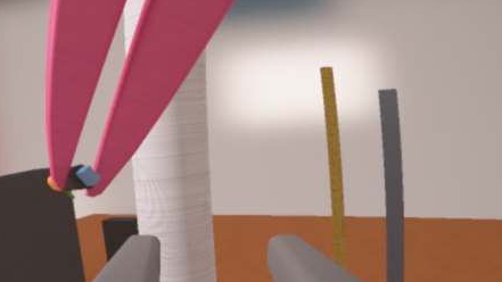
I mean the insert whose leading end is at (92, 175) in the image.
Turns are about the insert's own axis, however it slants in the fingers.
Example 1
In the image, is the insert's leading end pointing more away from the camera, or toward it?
toward
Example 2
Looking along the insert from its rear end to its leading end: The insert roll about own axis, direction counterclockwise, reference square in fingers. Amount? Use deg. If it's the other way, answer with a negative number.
29.8
